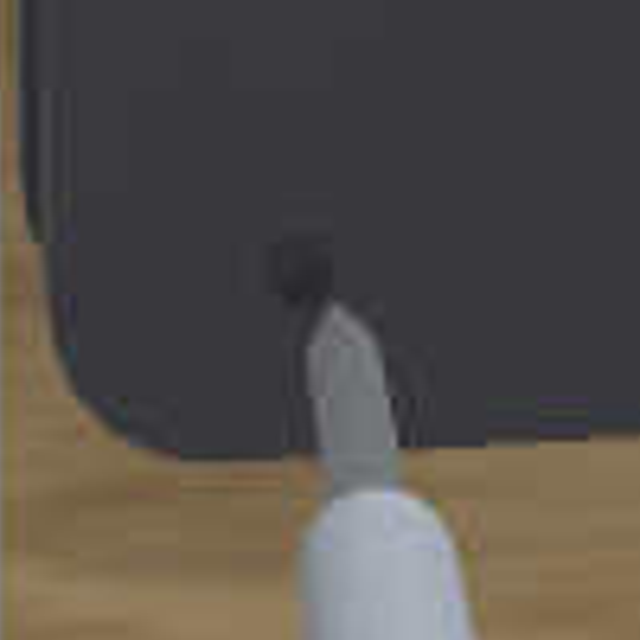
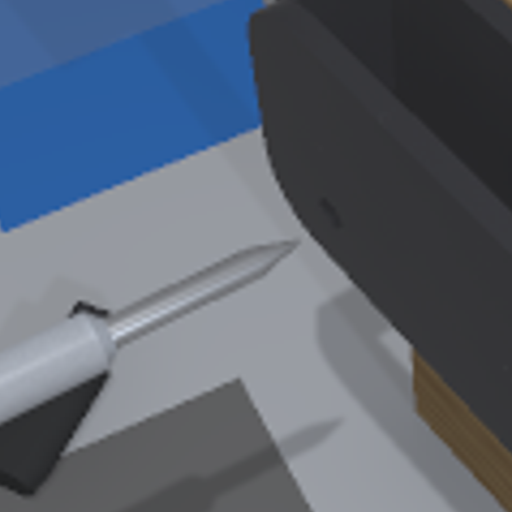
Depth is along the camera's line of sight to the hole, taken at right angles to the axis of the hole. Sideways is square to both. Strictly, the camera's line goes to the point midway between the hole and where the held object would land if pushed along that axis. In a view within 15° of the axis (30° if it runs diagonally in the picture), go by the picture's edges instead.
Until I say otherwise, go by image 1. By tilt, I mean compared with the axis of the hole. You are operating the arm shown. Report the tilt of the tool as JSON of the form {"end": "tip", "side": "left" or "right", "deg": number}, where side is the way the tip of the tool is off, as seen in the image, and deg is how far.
{"end": "tip", "side": "right", "deg": 7}
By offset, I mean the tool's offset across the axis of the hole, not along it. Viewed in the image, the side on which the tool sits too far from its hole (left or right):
Right
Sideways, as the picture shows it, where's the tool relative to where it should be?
Too far right
